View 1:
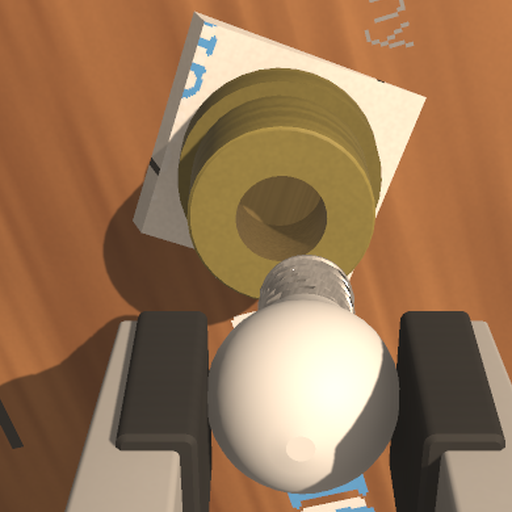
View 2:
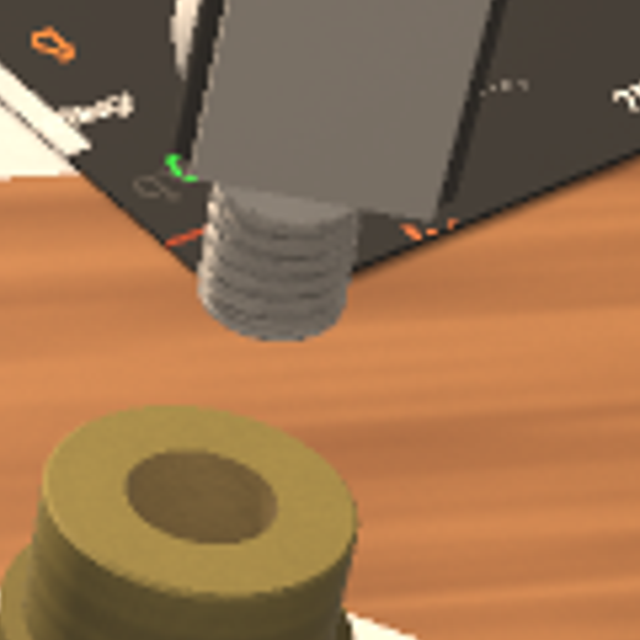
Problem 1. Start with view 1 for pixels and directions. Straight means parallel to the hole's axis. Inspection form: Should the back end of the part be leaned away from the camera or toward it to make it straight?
The back end should be leaned 3° away from the camera.
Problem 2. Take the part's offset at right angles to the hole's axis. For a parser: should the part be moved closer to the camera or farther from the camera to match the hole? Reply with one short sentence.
It should be moved closer to the camera.
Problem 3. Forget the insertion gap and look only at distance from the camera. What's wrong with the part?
Too far from the camera.
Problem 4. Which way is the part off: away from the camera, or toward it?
away
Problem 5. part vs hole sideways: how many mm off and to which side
2.7 mm, right
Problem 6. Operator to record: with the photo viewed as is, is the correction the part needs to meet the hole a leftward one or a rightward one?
Leftward
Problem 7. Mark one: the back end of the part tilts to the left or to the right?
left
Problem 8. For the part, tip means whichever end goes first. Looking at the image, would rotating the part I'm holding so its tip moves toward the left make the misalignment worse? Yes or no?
No
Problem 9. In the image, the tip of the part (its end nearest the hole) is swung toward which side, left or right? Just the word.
right
